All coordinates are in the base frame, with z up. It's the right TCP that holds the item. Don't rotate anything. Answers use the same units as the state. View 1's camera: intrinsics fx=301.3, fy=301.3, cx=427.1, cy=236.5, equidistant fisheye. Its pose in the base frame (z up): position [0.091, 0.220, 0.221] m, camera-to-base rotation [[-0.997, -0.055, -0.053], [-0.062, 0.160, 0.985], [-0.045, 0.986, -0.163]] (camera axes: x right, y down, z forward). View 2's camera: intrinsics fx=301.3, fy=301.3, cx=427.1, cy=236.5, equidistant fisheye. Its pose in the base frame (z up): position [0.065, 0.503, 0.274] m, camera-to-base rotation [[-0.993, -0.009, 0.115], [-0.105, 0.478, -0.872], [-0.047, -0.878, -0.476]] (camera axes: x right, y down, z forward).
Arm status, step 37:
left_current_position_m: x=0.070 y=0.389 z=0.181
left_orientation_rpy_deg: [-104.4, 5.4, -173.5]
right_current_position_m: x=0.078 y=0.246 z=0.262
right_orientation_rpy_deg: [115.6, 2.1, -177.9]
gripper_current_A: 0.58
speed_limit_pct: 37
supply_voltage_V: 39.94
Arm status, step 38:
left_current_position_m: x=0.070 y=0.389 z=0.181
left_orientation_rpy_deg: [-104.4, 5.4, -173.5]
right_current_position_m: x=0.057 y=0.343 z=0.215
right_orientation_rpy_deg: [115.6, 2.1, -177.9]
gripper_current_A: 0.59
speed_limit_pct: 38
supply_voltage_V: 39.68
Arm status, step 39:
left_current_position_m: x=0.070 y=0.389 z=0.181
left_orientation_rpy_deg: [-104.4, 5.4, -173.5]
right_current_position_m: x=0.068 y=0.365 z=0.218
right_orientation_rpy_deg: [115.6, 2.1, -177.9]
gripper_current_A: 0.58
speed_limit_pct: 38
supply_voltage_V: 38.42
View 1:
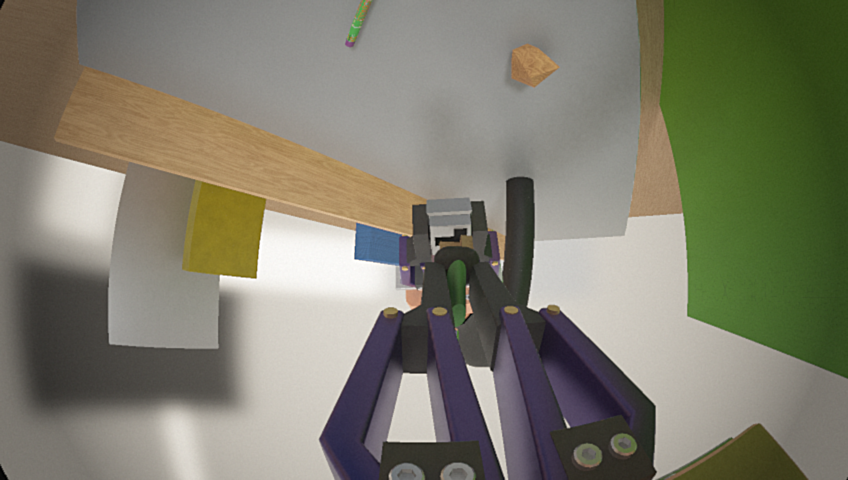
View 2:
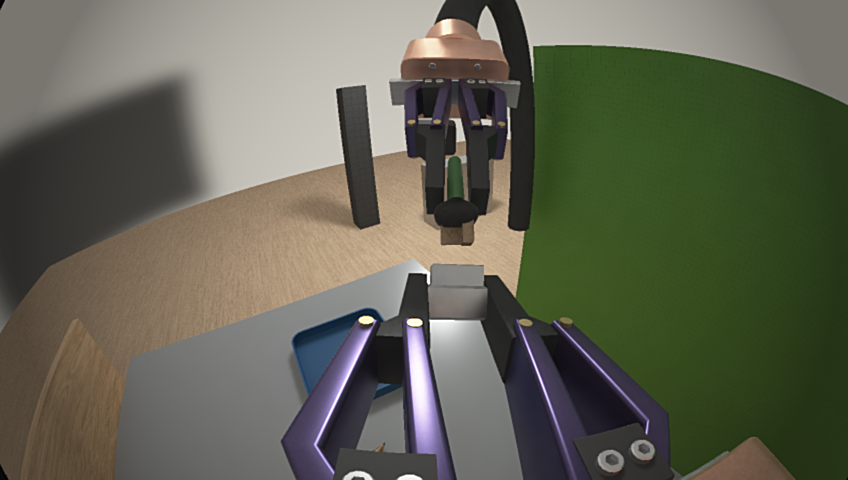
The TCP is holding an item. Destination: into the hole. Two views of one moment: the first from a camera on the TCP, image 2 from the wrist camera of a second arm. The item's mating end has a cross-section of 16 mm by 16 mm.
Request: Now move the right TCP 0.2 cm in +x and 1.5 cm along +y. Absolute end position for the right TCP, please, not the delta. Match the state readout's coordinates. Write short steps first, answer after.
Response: Now at x=0.068 y=0.365 z=0.218
Move by x=0.002 y=0.015 z=0.000
x: 0.068 + 0.002 = 0.070
y: 0.365 + 0.015 = 0.380
z: 0.218 + 0.000 = 0.218
Answer: x=0.070 y=0.380 z=0.218

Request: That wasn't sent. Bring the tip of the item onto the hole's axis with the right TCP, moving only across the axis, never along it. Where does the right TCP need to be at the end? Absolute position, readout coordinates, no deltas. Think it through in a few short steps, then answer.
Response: Now at x=0.068 y=0.365 z=0.218
Move by x=0.000 y=0.006 z=0.004
x: 0.068 + 0.000 = 0.068
y: 0.365 + 0.006 = 0.371
z: 0.218 + 0.004 = 0.222
Answer: x=0.068 y=0.371 z=0.222

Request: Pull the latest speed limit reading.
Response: 38%
